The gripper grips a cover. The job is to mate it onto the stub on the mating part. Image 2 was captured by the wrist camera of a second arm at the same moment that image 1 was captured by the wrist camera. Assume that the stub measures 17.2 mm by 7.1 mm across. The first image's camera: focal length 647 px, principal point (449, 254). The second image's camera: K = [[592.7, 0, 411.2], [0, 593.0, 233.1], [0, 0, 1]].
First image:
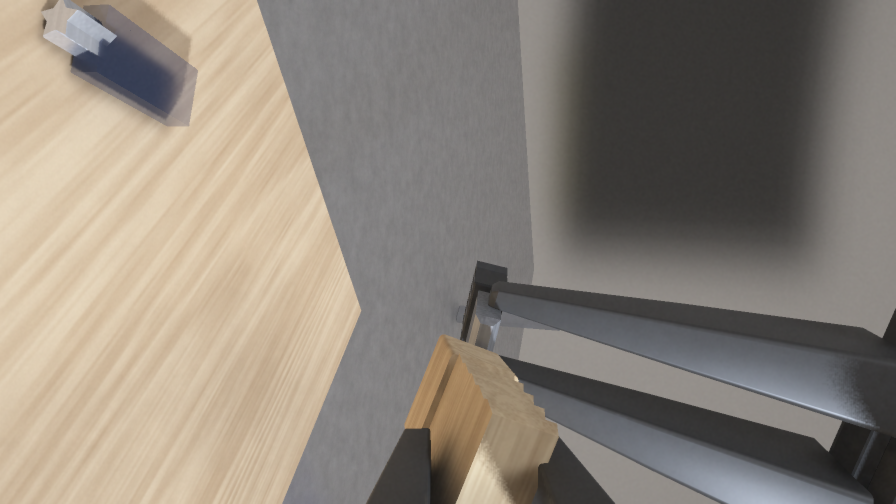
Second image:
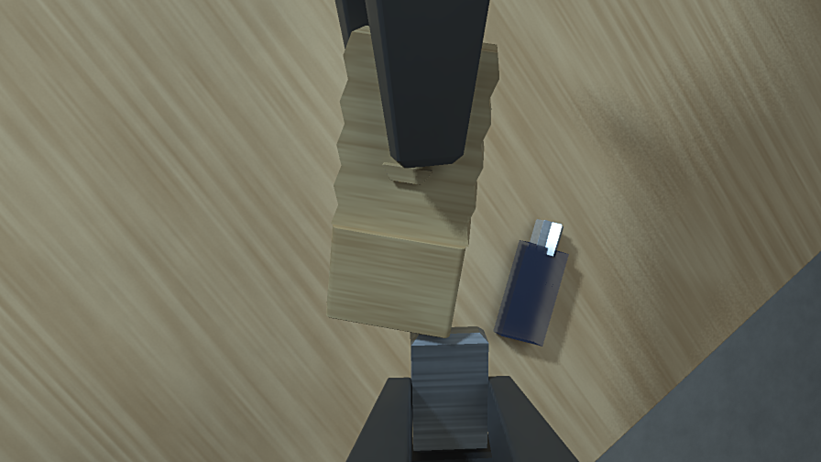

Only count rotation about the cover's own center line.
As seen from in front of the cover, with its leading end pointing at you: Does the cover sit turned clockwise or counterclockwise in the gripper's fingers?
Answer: counterclockwise
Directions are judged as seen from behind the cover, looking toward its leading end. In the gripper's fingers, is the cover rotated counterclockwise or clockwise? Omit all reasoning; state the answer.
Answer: clockwise
